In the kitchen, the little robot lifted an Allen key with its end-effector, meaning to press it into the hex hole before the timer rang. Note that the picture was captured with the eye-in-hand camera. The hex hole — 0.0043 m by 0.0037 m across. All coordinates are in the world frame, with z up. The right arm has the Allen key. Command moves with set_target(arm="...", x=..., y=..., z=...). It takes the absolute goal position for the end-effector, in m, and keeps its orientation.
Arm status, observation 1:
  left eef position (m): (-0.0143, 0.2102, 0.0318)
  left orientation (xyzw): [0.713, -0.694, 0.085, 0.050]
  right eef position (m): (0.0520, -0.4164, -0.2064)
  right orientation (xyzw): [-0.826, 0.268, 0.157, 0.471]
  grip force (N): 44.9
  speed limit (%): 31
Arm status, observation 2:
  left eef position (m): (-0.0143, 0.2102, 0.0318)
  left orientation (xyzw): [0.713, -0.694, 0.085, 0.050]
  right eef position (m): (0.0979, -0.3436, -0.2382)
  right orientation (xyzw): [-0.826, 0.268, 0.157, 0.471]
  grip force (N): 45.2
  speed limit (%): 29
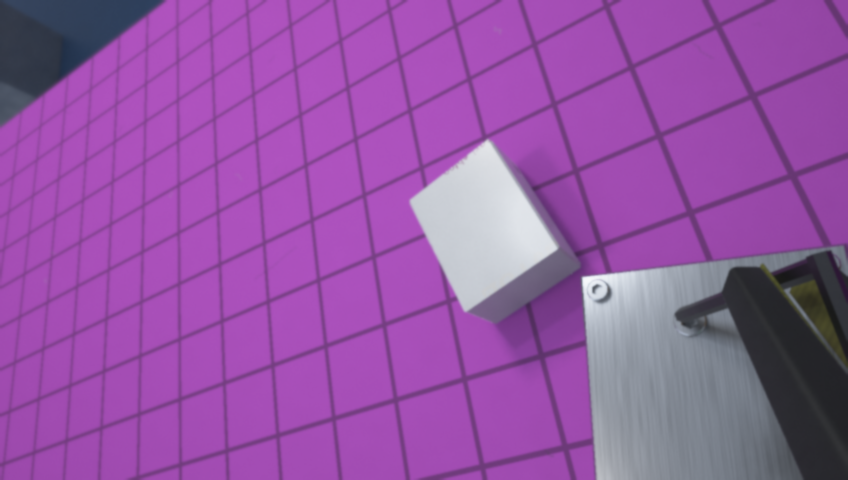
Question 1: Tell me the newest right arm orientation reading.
[-0.826, 0.268, 0.157, 0.471]
